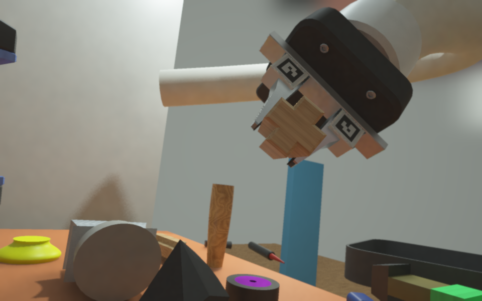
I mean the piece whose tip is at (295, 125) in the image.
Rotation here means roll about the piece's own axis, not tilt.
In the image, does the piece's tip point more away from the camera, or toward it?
Toward

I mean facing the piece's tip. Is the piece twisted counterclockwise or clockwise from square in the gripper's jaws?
Counterclockwise

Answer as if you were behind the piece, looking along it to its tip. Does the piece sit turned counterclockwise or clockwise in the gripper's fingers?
Clockwise
